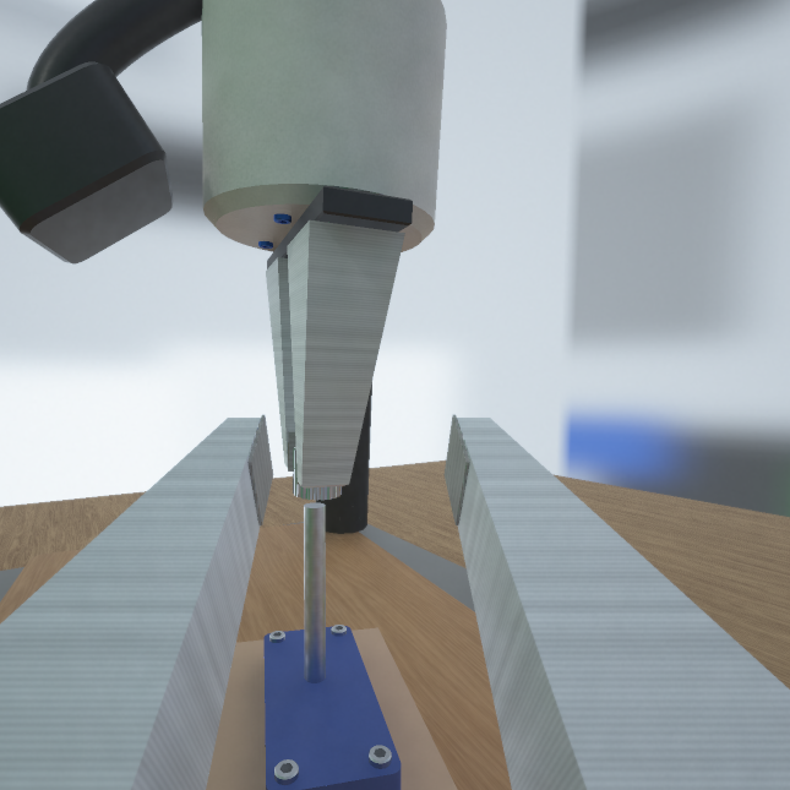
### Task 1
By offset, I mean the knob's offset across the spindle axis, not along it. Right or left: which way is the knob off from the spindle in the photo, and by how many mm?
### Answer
Right, 1.0 mm
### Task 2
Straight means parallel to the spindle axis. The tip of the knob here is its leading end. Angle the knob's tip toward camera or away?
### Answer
toward
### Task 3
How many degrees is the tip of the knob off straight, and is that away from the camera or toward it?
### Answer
4°, away from the camera
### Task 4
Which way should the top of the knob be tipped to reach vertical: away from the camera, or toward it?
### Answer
away
